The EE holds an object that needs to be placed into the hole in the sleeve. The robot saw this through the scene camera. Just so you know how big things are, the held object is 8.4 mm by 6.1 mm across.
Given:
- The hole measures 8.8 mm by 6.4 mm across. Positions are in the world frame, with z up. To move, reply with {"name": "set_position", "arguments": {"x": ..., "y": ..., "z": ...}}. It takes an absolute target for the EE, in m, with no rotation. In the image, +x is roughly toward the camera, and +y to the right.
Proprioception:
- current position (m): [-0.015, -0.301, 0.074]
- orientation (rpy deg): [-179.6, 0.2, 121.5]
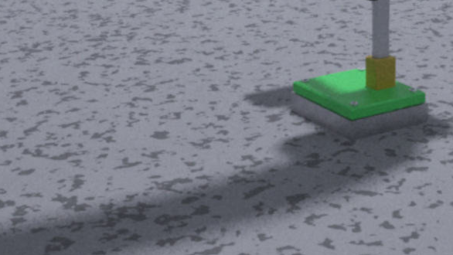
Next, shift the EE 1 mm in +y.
{"name": "set_position", "arguments": {"x": -0.015, "y": -0.300, "z": 0.074}}
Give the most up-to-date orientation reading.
[-179.6, 0.2, 121.5]
